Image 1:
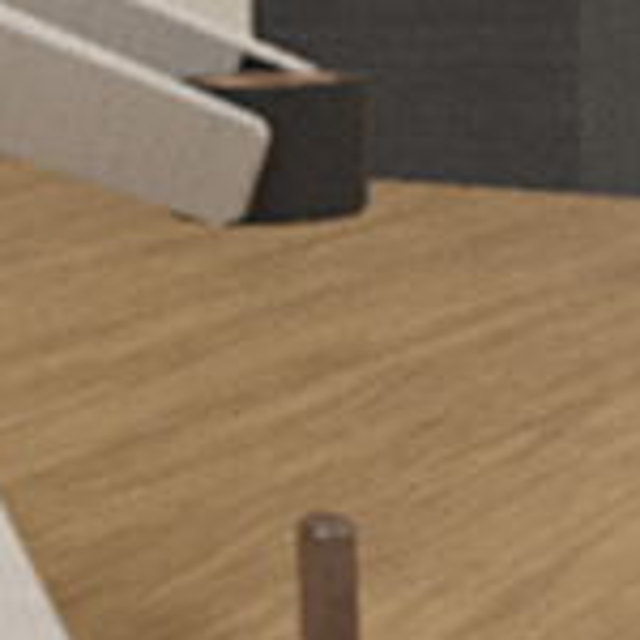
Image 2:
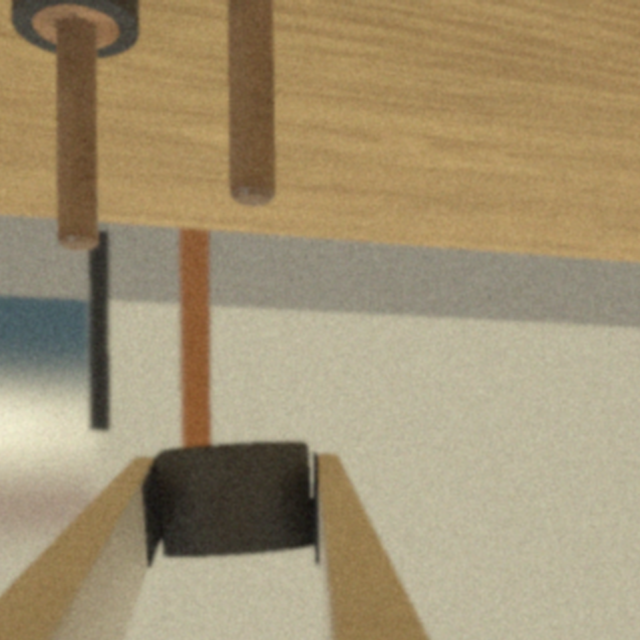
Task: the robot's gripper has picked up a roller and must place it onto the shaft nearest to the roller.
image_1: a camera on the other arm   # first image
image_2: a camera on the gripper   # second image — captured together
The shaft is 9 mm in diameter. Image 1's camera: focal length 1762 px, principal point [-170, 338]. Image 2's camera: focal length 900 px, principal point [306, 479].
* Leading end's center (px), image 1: [267, 211]
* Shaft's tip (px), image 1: [325, 519]
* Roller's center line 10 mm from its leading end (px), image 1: [267, 142]
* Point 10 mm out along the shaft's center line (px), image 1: [323, 456]
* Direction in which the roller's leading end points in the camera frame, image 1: [0.05, 0.98, 0.21]
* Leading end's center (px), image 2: [232, 446]
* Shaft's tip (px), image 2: [252, 200]
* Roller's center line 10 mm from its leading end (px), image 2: [236, 500]
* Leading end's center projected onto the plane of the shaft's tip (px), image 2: [230, 190]
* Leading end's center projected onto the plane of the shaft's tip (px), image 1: [280, 523]
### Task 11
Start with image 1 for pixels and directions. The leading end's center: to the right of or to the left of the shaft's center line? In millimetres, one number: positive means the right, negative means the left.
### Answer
-6.7
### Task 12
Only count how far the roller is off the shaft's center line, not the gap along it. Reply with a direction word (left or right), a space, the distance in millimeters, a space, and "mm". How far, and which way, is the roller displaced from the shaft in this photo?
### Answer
left 6.7 mm
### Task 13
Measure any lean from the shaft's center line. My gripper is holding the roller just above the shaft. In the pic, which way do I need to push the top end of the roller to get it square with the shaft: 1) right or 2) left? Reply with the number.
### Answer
2
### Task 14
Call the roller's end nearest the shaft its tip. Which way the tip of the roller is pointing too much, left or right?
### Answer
It points too much to the left.
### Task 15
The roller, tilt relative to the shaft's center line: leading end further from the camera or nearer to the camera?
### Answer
Nearer
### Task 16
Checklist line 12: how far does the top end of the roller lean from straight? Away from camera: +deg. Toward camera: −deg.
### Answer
2°
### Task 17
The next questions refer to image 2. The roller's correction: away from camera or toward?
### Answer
Away from the camera.
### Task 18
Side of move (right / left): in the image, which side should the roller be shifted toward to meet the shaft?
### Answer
Right
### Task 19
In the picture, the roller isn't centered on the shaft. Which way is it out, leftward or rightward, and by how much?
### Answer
Leftward, 4.2 mm
